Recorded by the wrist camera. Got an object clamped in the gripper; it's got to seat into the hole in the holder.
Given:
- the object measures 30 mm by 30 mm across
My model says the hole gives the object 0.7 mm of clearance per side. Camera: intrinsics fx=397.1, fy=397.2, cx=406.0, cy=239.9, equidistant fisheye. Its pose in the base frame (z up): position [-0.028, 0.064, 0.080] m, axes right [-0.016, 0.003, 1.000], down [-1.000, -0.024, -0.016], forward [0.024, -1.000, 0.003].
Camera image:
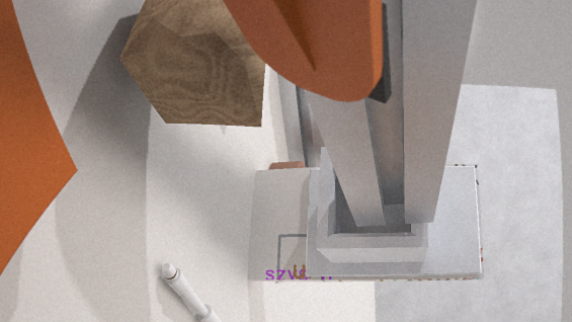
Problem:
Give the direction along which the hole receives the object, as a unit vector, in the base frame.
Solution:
[-0.19, -0.98, 0.00]
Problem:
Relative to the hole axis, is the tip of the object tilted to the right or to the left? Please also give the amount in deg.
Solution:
1 degree left
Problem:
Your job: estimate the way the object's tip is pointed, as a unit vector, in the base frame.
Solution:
[-0.24, -0.97, 0.00]
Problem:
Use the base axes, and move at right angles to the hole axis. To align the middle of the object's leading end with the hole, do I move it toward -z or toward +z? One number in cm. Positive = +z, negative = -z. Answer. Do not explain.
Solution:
-0.87
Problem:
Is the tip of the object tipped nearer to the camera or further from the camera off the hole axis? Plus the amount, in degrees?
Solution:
3 degrees nearer
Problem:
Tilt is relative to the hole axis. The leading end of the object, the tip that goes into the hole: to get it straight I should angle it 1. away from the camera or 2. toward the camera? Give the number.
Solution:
1
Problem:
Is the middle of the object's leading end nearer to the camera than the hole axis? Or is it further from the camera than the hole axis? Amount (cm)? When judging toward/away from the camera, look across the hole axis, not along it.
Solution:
0.02 cm further
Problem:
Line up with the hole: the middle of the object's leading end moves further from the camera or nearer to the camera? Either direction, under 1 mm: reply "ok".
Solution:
ok
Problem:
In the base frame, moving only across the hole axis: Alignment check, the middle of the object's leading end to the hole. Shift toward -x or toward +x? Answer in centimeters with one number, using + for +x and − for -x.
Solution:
-0.16
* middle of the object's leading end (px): (393, 189)
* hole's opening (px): (371, 194)
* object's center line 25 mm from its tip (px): (390, 161)
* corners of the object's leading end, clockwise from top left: (355, 158), (427, 154), (433, 222), (356, 226)
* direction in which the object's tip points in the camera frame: [0.00, 0.26, 0.96]
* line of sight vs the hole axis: 20 degrees
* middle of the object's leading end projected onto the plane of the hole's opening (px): (393, 189)
